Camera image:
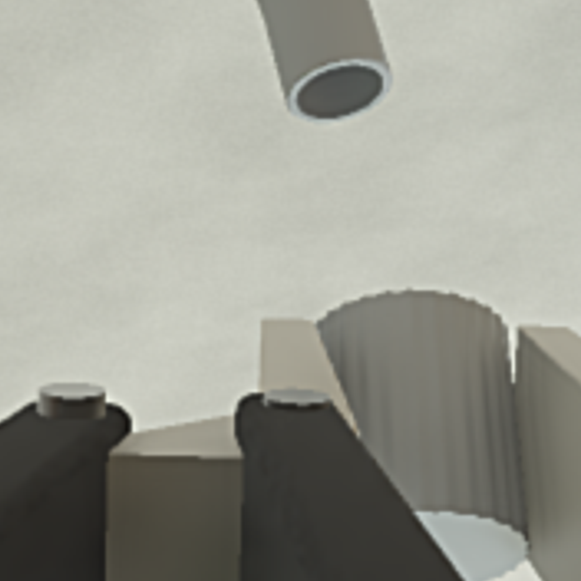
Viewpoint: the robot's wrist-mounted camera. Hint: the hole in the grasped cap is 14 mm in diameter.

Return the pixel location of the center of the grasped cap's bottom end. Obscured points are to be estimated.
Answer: (407, 339)
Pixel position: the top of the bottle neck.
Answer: (339, 92)
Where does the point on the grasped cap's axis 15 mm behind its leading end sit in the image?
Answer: (416, 480)
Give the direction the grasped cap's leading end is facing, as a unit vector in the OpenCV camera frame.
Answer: [0.02, -0.83, 0.56]
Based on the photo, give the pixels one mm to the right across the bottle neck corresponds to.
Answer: 9.2
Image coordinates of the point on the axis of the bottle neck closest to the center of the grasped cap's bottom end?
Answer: (412, 342)
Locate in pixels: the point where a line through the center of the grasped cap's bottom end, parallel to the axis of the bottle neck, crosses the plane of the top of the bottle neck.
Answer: (335, 88)
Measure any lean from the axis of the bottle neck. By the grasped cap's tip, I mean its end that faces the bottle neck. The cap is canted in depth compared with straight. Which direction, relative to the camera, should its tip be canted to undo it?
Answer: Toward the camera
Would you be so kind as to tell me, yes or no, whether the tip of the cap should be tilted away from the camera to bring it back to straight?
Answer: No
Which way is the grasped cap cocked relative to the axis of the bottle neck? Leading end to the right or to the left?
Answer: Right
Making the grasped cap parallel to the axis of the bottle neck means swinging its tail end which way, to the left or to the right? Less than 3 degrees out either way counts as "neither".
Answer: Right
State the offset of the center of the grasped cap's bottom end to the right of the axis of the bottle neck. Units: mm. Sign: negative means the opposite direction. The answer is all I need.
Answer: -0.4
